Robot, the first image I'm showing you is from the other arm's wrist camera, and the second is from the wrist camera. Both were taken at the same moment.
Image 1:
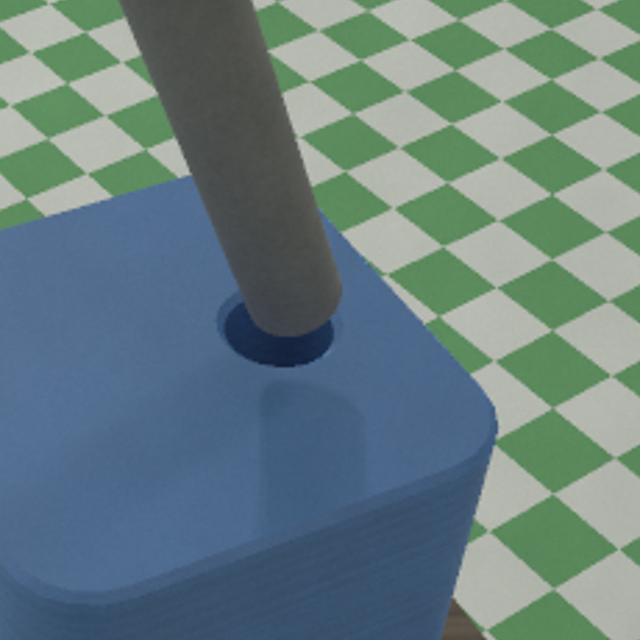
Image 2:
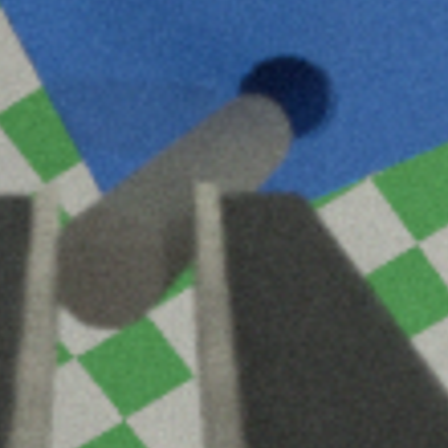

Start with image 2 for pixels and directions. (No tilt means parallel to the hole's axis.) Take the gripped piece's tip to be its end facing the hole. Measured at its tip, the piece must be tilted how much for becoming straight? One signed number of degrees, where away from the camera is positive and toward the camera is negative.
-20.6°
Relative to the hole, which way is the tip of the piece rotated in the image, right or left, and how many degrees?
Right, 10.1 degrees
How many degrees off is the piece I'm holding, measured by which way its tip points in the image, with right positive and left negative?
10.1°
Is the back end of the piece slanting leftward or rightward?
It slants leftward.
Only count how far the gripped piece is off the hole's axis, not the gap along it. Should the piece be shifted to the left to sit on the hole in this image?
No
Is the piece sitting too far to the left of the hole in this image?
Yes
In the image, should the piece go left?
No
